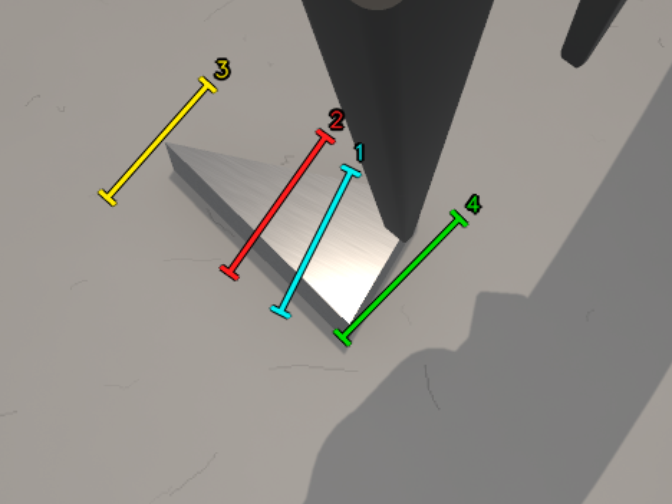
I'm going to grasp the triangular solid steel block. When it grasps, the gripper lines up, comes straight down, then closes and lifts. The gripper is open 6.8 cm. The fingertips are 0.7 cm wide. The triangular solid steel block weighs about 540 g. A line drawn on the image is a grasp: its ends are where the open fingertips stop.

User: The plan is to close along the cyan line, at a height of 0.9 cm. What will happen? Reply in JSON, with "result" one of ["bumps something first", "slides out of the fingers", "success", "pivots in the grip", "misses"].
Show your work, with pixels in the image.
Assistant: Open fingertips: (280, 312) and (350, 170)
Way in: clear.
The fingers overlap it by 1.4 cm from their tips.
Width at the pads: 4.3 cm
Once gripped, the pads press on it about 15° from head-on.
Weight: about 540 g
Center of mass: (310, 230), 0.3 cm horizontally from the middle of where it's gripped
The pads can hold that.
Answer: {"result": "success"}
